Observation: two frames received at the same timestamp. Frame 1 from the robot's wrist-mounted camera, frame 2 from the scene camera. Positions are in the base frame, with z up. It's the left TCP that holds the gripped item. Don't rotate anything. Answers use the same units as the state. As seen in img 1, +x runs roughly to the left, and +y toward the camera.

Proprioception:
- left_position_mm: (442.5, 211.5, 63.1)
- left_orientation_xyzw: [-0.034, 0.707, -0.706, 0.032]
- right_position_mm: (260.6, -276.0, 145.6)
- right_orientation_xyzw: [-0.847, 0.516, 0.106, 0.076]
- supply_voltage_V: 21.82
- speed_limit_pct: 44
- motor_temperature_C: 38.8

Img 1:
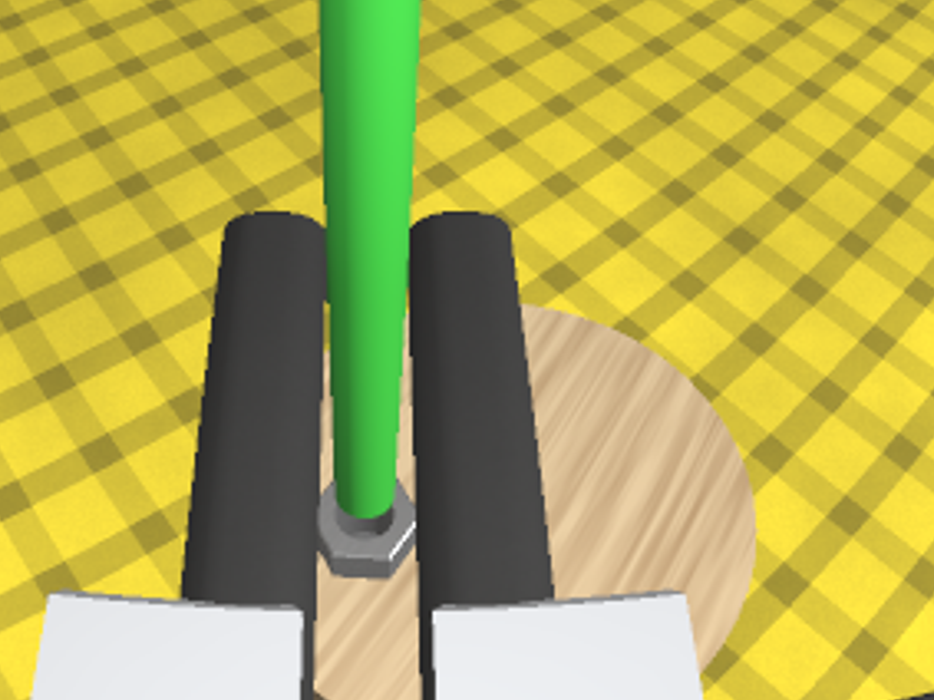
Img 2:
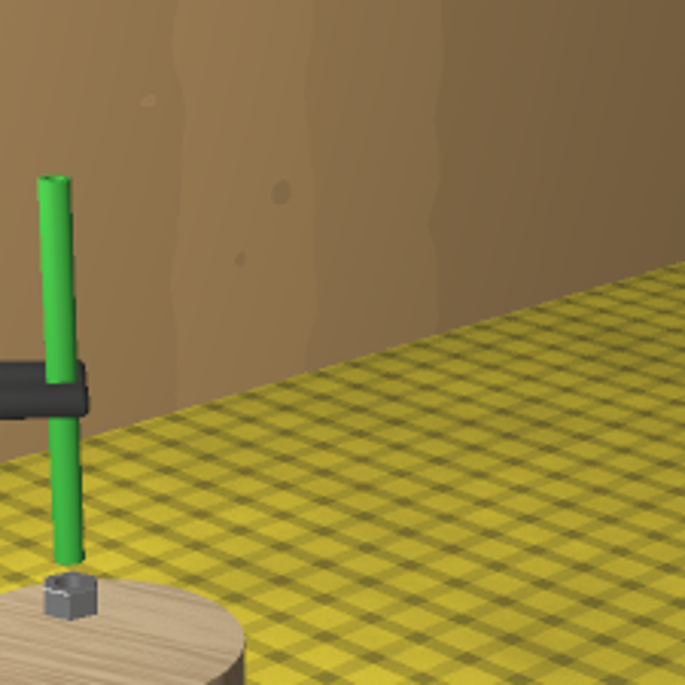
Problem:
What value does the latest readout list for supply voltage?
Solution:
21.82 V
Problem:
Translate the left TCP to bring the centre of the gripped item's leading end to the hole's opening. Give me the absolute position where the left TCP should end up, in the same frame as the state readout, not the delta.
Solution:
(442.5, 211.6, 55.5)
